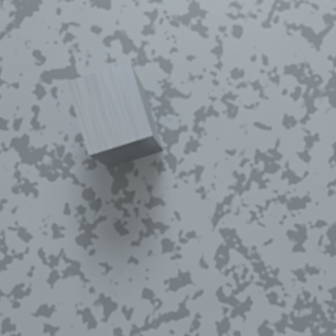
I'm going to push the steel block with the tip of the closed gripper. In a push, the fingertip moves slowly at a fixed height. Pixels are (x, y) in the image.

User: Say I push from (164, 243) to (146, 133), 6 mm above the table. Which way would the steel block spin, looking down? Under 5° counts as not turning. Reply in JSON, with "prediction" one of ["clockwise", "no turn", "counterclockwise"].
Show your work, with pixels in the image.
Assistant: In the image, it goes mostly up.
The center of mass is at (118, 119). Projected to the push's height, it's at (124, 125).
The push's line passes right of the center of mass.
Pushing up, right of the center of mass, turns it counterclockwise.
Answer: {"prediction": "counterclockwise"}
